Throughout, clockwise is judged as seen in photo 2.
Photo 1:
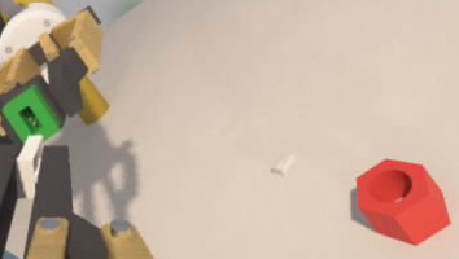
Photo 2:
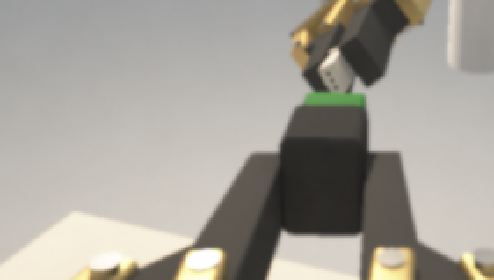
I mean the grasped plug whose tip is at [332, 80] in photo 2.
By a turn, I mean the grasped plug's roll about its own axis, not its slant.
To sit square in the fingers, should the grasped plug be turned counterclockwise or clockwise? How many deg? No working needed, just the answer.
Counterclockwise, 6.1°
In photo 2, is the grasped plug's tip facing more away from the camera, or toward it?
Toward
